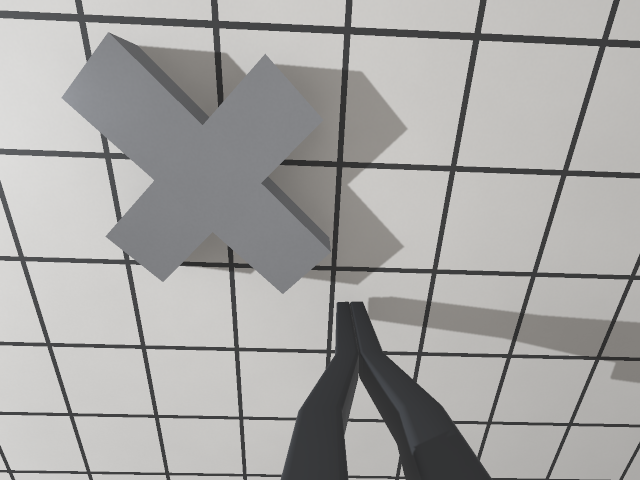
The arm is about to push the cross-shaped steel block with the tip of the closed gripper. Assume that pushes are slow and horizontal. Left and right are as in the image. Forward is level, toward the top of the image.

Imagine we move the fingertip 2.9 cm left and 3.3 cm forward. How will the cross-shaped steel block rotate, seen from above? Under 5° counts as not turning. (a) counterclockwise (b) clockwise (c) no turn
c
